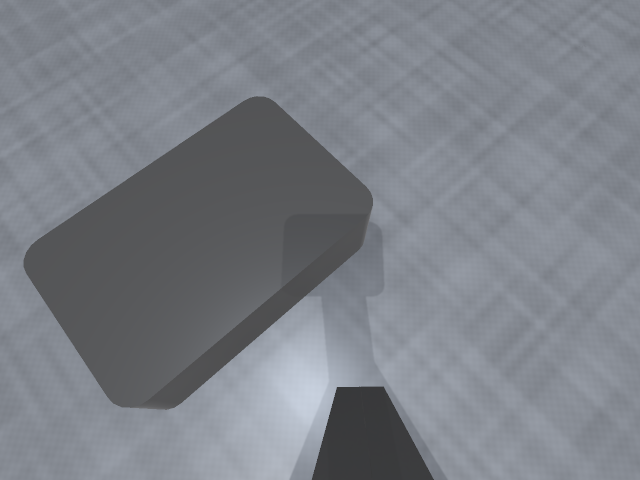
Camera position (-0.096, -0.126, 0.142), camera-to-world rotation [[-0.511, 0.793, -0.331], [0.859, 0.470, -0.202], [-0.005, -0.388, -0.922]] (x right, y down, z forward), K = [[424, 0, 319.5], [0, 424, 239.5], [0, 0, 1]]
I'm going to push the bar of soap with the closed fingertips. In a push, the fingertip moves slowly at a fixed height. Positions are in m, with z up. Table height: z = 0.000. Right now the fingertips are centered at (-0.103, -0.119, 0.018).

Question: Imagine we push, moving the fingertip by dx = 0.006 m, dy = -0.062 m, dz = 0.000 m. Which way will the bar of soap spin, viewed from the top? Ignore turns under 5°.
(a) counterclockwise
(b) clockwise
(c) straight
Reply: b

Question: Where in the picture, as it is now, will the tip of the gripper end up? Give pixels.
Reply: (165, 311)
